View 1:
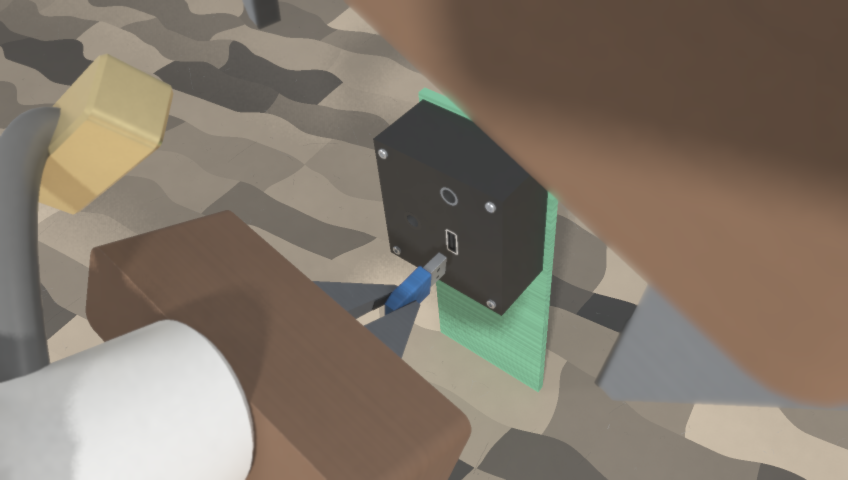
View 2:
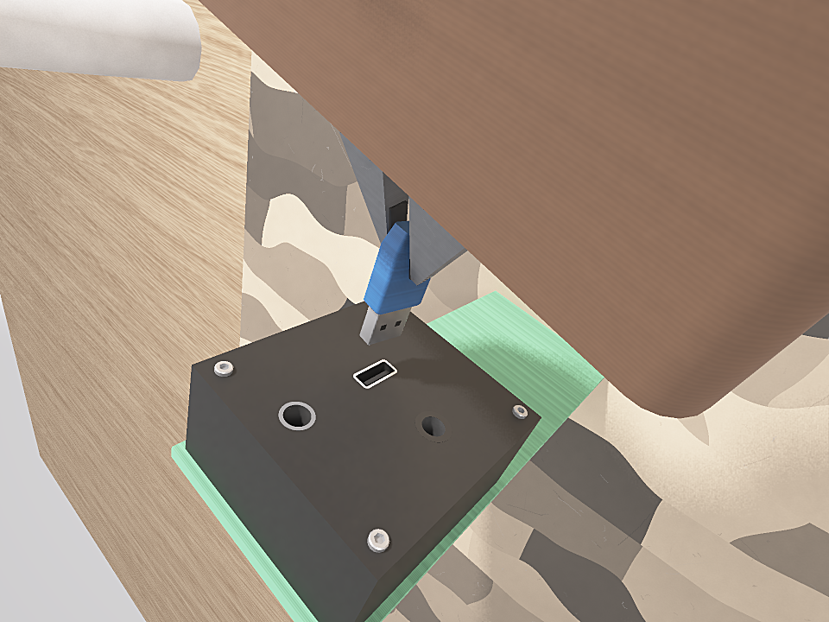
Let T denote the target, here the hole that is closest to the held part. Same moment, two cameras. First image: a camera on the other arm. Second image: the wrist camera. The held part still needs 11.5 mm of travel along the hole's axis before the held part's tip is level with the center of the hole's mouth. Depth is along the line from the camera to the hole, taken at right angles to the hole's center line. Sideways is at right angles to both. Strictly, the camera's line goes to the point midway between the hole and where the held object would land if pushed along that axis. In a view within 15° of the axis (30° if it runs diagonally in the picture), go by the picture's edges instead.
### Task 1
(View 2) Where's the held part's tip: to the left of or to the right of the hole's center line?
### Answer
left
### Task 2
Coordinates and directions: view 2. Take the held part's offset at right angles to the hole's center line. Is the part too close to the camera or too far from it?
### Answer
Too far
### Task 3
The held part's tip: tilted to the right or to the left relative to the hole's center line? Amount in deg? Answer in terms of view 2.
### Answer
0°
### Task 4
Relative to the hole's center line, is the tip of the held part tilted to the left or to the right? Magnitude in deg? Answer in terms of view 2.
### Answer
0°
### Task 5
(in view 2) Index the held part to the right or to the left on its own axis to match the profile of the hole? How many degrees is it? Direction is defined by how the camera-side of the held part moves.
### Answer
right, 8°
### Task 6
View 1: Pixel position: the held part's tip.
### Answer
[442, 262]
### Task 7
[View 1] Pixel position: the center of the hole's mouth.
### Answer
[451, 242]
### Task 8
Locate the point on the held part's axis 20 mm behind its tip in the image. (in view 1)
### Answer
[413, 291]
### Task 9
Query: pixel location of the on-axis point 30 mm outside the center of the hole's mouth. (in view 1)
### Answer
[408, 284]
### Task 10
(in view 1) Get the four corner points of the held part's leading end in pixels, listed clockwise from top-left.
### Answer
[438, 251], [447, 257], [445, 273], [437, 267]
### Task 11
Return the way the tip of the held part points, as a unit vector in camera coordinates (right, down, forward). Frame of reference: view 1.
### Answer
[0.63, -0.60, 0.50]
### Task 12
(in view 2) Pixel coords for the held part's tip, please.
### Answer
[380, 335]
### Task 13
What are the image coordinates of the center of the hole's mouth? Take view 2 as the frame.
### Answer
[375, 373]
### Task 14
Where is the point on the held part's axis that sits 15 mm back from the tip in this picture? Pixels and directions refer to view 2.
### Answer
[395, 293]
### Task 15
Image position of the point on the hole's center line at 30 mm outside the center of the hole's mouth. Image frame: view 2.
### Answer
[406, 291]
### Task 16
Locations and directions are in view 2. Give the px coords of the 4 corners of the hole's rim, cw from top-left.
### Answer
[354, 376], [384, 361], [395, 370], [366, 387]
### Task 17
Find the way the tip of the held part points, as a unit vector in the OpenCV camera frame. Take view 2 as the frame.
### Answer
[-0.31, 0.77, 0.55]
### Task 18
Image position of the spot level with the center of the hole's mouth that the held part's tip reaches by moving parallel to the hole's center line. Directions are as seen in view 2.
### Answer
[369, 364]
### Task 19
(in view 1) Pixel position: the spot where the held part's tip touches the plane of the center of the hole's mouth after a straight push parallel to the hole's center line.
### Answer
[458, 246]
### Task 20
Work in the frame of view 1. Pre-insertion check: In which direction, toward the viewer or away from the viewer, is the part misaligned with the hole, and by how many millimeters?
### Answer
Toward the viewer, 1.0 mm
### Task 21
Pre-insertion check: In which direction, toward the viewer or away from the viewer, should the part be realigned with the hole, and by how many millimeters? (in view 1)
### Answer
Away from the viewer, 1.0 mm
